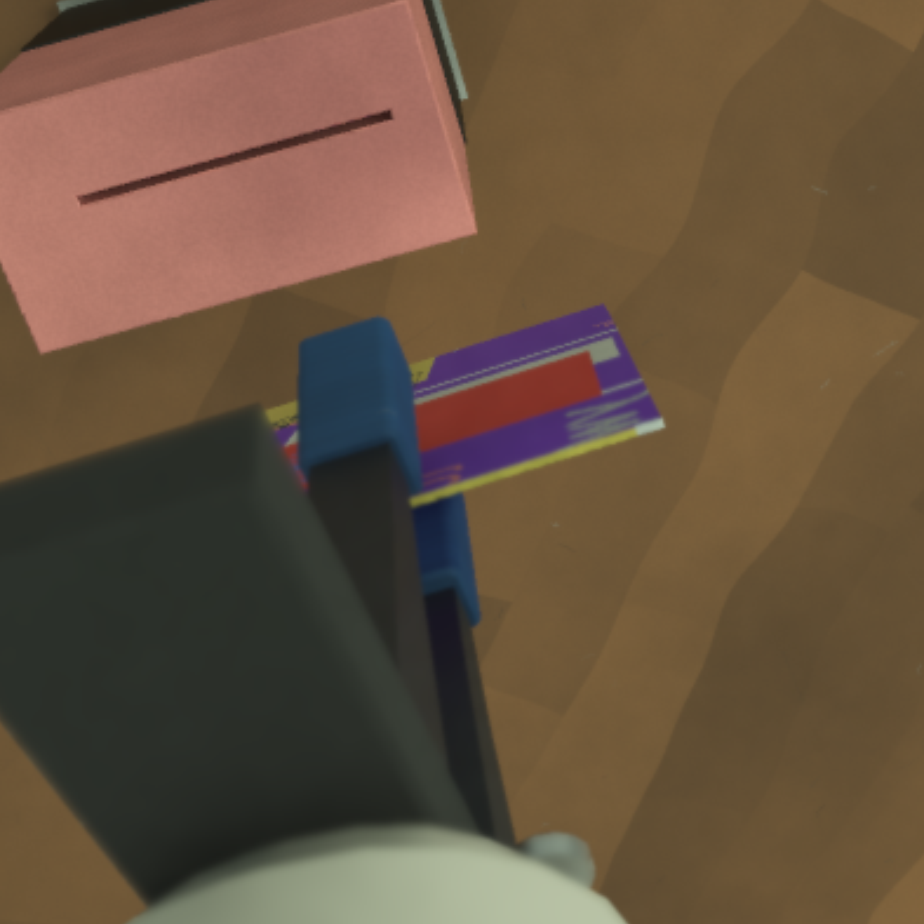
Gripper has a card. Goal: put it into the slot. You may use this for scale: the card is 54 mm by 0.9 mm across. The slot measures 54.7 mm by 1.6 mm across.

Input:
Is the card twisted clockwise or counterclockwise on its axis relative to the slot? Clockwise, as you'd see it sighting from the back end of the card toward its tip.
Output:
counterclockwise
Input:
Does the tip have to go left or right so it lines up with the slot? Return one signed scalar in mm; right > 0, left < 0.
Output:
-35.3
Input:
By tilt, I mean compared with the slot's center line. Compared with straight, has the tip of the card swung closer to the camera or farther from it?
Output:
farther
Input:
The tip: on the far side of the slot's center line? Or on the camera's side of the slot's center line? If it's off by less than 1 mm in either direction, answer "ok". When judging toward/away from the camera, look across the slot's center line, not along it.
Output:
far side
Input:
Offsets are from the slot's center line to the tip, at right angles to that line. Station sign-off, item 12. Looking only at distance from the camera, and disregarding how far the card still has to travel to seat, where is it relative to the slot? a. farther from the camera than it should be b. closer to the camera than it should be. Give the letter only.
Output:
a
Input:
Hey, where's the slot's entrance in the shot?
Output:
(234, 158)
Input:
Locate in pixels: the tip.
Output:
(434, 360)
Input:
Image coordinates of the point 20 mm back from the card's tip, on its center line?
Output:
(424, 383)
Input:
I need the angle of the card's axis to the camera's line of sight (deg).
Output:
9.8
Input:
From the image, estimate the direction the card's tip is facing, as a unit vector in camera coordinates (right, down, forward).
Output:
[-0.01, -0.05, 1.00]
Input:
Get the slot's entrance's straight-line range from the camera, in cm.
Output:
23.5 cm
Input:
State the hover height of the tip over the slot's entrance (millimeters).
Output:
36.4
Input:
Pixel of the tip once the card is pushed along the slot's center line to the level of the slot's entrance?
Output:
(429, 267)
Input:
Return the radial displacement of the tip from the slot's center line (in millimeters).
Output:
38.4
